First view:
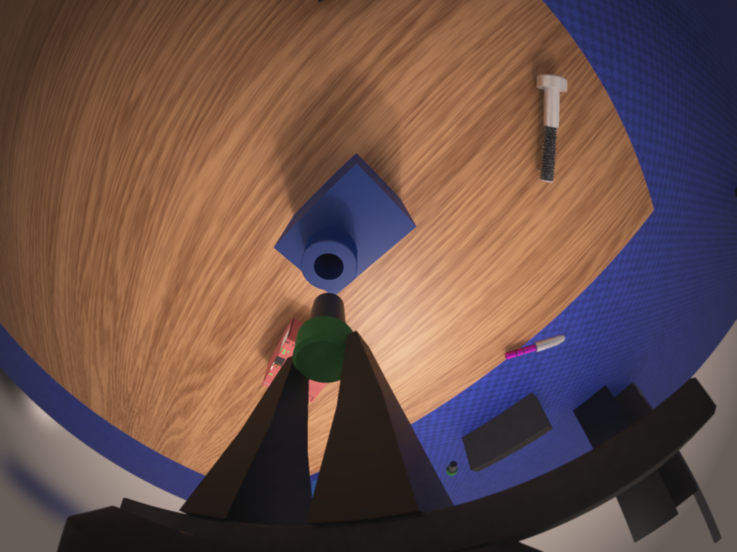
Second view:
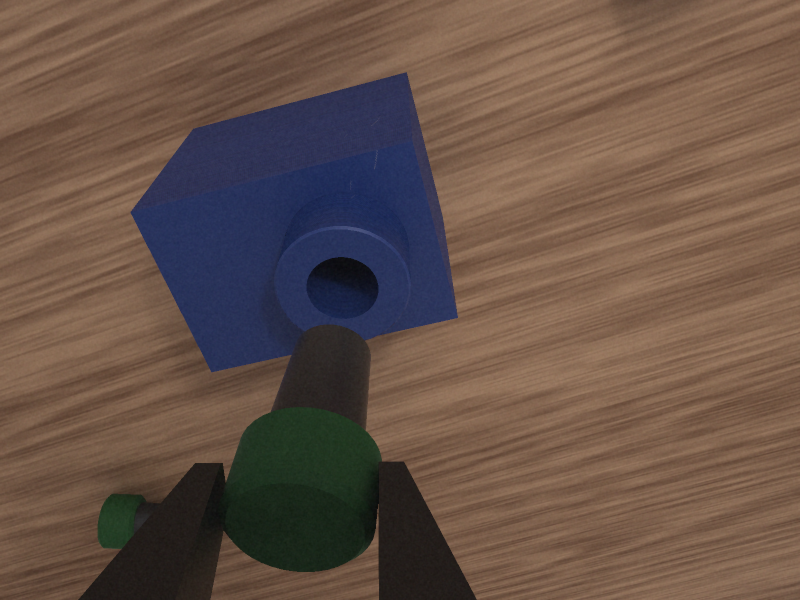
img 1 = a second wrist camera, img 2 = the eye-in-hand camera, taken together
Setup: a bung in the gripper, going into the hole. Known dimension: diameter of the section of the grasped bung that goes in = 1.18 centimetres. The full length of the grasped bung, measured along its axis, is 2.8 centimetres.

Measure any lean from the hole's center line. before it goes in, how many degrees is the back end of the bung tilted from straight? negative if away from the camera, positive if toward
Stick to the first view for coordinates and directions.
+5°
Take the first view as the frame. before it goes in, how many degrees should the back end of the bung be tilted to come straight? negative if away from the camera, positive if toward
-5°
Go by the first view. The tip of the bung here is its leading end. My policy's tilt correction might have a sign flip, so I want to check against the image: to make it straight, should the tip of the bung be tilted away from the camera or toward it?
The tip should be tilted toward the camera.
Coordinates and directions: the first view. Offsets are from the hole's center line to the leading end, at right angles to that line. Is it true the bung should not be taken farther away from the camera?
Yes
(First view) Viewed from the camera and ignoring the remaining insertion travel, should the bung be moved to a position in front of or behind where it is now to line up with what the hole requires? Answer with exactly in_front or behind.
in_front
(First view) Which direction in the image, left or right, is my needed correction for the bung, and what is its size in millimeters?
Left, 2.0 mm
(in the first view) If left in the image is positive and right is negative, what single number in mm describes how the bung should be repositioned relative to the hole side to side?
+2.0 mm
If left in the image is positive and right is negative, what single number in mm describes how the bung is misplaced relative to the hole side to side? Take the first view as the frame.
-2.0 mm
